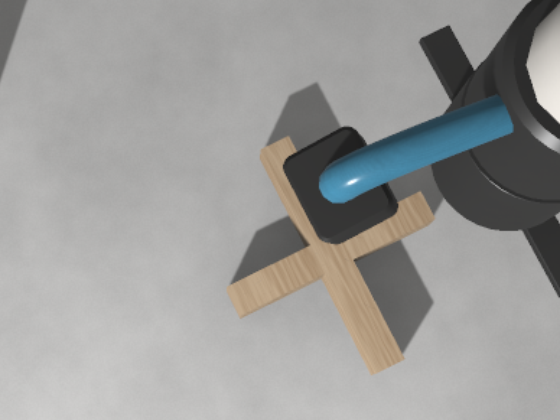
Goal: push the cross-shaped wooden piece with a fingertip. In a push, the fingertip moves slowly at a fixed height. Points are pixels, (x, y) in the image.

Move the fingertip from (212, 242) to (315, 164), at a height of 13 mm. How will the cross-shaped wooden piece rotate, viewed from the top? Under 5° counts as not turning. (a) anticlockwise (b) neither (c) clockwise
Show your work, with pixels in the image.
In the image, it goes mostly right.
The center of mass is at (329, 255).
The push's line passes above the center of mass.
Pushing right, above the center of mass, turns it clockwise.
Answer: c
